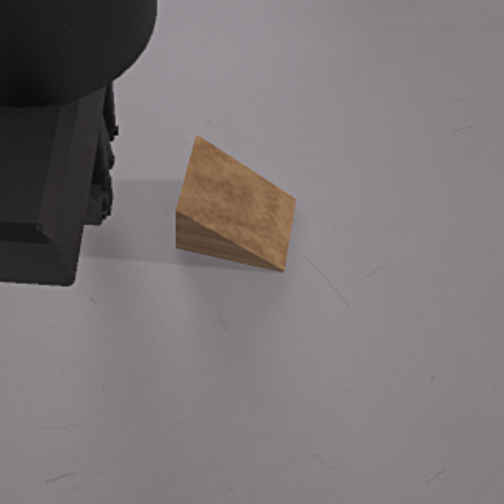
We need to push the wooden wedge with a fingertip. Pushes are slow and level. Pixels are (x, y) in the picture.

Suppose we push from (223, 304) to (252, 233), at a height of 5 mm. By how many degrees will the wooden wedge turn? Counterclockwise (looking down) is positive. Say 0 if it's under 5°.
25
